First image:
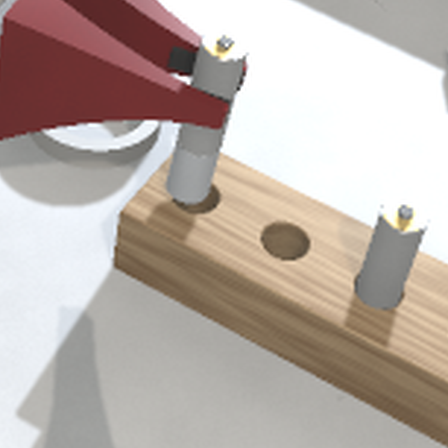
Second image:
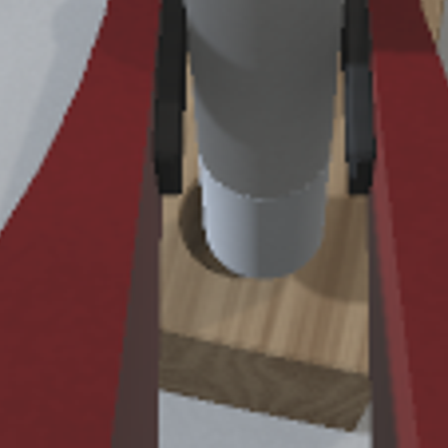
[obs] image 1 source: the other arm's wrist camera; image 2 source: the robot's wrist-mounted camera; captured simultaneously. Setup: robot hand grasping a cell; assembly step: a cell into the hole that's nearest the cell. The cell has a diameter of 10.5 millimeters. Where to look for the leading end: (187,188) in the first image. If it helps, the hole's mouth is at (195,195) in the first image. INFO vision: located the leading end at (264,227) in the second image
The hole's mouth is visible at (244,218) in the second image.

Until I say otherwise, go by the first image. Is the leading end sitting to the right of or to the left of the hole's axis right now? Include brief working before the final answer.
Leading end at (187,188), hole at (195,195)
Gap along the axis ≈ 2.9 mm
Pushed straight in, it lands at (185,197)
Its miss has a component of 9.9 px to the left
Scale that way ≈ 4.15 px/mm
Offset = 9.9 / 4.15 = 2.4 mm
Answer: left

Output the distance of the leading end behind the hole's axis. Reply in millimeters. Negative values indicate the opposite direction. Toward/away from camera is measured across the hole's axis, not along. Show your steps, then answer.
The first image: leading end at (187,188), hole at (195,195)
The second image: leading end at (264,227), hole at (244,218)
Let g be the gap along the axis, d the offset away from the first image's camera, and s the offset to the right in the first image
s ≈ -2.4 mm
In the first image it looks 1.1 mm out along the axis: 0.69 g + 0.72 d = 1.1
In the second image it looks 1.8 mm across the axis (right is positive): -0.96 d - 0.27 s = 1.8
Solving: g = 2.8 mm, d = -1.2 mm
Answer: -1.2

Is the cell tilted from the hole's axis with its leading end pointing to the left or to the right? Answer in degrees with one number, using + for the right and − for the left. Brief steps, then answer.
Leading end at (187,188)
30 mm back along its center line: (212,93)
If it were straight, that would be at (203,96)
The difference has a component of 7.4 px to the right
At about 4.47 px/mm, that's 7.4 / 4.47 = 1.7 mm
Its back end leans asin(1.7 / 30) = 3° that way, so its leading end points to the left
Answer: -3

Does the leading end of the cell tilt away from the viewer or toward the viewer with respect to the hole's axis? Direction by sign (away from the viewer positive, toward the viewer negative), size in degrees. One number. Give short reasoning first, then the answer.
If it were straight, the cell would be seen about 44° from end-on
It's seen about 47° from end-on
Its back end leans 47 - 44 = 3° away from the viewer, so its leading end points toward the viewer
Answer: -3
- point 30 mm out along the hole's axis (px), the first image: (213,104)
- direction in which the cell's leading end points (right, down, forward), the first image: [-0.22, 0.79, 0.58]
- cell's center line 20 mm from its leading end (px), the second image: (264,108)
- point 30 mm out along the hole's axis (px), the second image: (264,43)
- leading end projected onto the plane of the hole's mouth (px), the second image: (262,240)
